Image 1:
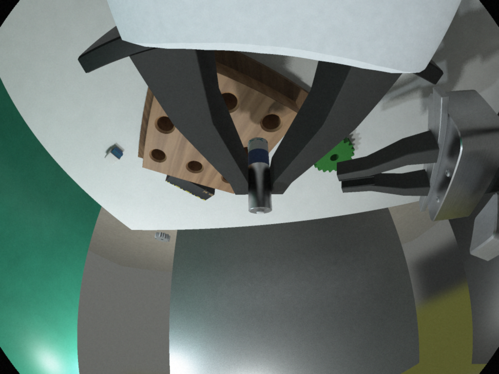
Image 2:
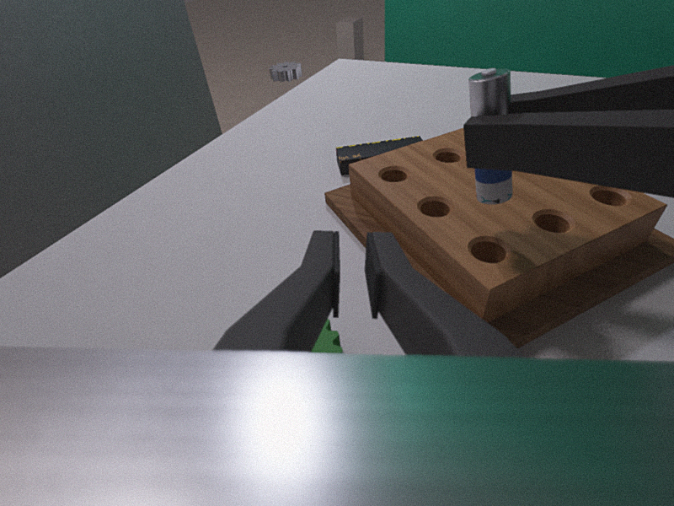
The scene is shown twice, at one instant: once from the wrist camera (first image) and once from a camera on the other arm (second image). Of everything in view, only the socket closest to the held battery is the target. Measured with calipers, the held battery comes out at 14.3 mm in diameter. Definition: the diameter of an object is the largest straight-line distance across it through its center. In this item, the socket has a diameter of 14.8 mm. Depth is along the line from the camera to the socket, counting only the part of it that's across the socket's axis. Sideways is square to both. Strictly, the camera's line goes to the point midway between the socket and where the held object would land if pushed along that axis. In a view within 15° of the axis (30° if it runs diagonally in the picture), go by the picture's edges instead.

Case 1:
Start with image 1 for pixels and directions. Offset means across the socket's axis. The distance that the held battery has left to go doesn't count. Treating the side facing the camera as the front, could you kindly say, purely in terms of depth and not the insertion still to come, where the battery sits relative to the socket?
Behind it

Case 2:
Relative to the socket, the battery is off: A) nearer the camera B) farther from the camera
B

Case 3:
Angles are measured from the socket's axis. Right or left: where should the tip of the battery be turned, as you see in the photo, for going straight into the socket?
left

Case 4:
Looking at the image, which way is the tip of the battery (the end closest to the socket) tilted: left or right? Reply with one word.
right

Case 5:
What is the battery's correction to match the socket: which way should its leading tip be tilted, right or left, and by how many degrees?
Left, 4 degrees

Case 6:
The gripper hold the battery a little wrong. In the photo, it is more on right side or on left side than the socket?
Left side

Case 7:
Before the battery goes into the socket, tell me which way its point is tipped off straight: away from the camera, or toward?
Toward

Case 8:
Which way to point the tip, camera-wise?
Away from the camera.

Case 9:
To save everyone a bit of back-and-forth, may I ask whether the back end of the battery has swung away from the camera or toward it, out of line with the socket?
Away
